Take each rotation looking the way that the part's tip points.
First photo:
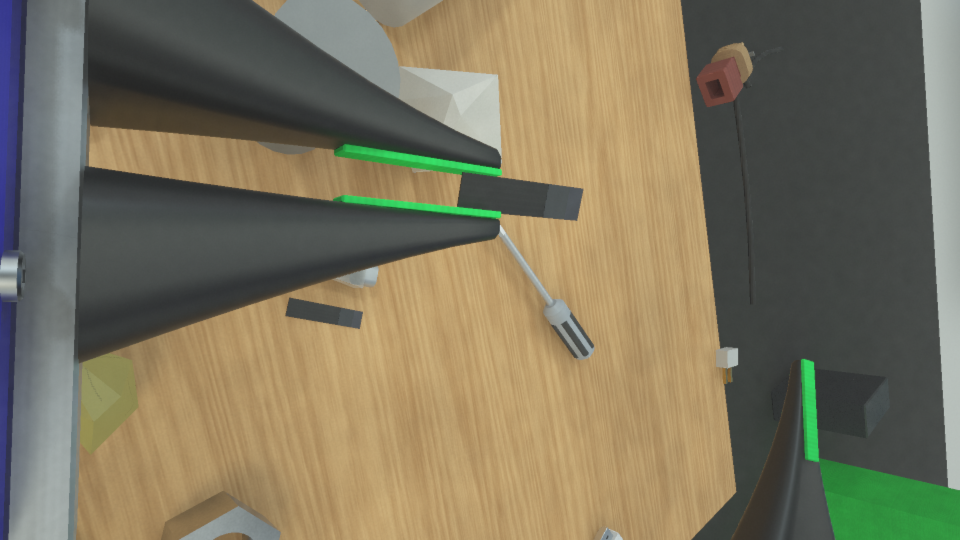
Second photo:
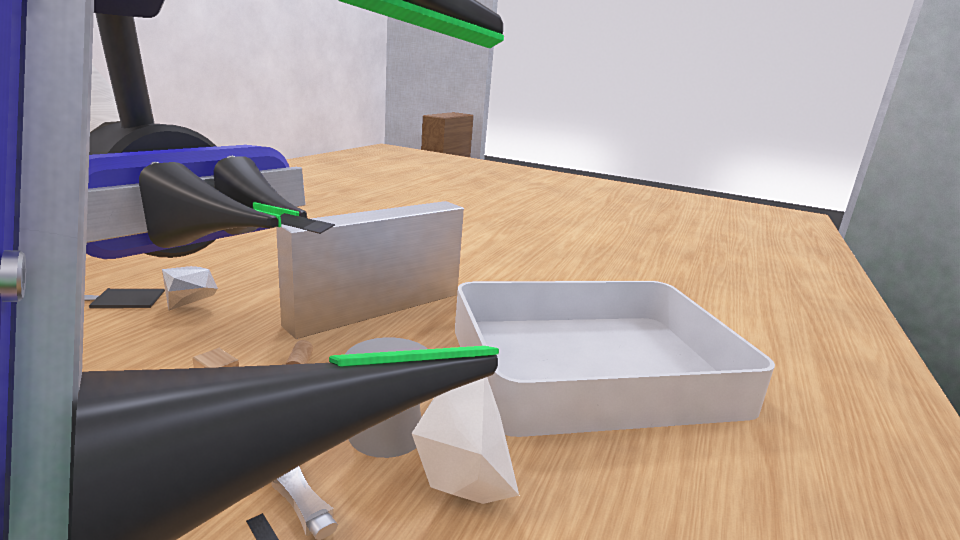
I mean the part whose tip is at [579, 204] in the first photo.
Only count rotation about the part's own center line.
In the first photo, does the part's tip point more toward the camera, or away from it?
Away
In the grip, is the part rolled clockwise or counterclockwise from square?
Clockwise
